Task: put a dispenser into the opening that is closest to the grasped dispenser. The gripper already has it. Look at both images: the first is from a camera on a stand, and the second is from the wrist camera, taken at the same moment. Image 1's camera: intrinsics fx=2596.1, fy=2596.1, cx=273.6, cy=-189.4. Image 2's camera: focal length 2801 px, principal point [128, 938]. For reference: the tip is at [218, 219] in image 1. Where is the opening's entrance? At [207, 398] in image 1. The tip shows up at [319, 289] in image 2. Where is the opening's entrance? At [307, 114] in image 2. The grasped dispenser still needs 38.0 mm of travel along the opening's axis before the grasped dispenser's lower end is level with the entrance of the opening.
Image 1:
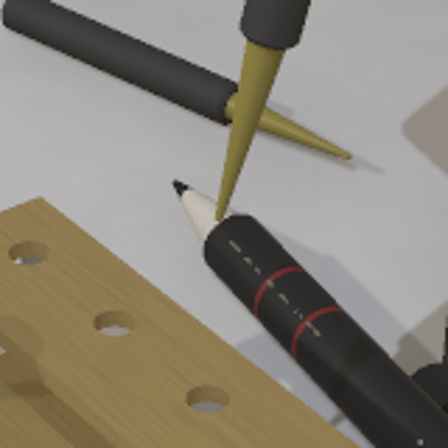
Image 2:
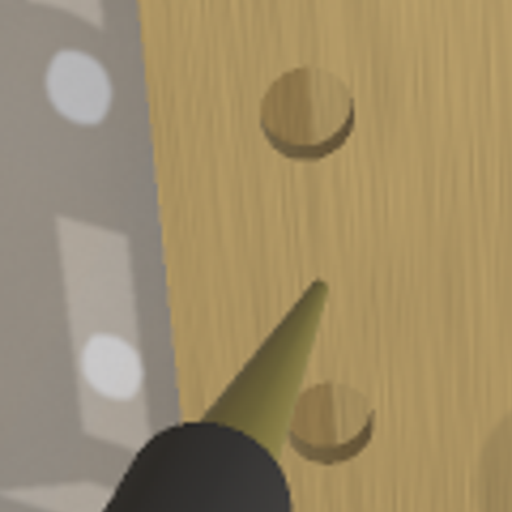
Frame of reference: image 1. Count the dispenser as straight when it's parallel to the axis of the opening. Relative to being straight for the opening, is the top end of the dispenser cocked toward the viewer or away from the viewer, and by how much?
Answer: Away from the viewer, 8°
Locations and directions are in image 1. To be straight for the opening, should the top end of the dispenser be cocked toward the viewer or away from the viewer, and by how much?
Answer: Toward the viewer, 8°
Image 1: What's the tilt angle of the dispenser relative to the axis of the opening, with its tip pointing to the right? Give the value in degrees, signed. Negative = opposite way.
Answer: -12
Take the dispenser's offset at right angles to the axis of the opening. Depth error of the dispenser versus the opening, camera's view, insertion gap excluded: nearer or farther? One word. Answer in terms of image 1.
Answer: farther
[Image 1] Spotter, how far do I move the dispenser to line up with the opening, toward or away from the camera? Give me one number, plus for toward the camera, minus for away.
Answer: +0.8 mm
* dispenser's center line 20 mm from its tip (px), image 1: [246, 117]
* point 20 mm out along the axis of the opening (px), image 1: [211, 307]
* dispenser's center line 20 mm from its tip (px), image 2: [261, 398]
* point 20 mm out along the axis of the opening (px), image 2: [320, 198]
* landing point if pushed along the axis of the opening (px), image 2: [294, 117]
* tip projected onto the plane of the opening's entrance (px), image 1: [212, 396]
